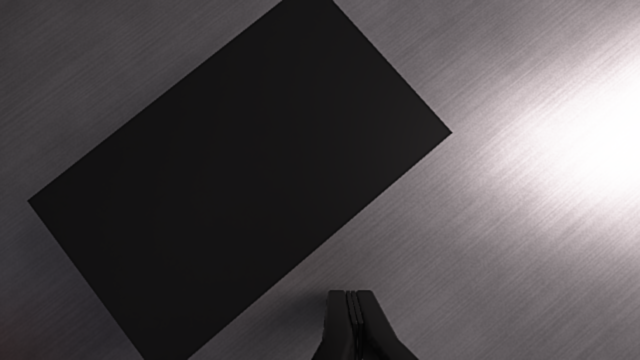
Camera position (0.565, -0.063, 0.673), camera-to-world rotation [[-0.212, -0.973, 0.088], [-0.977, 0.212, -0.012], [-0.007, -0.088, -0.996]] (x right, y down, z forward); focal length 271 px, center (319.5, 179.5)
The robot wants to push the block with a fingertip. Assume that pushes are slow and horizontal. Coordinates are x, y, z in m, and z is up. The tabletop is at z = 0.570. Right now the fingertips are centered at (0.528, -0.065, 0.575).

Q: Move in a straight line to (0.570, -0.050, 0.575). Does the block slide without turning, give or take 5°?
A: Yes.

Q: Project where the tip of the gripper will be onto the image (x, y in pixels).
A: (282, 197)

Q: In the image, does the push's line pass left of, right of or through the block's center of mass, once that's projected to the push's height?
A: Through it

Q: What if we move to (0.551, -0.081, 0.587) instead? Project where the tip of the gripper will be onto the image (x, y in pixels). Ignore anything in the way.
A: (386, 235)

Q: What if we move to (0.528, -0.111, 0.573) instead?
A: (474, 277)

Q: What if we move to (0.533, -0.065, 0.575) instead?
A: (346, 292)
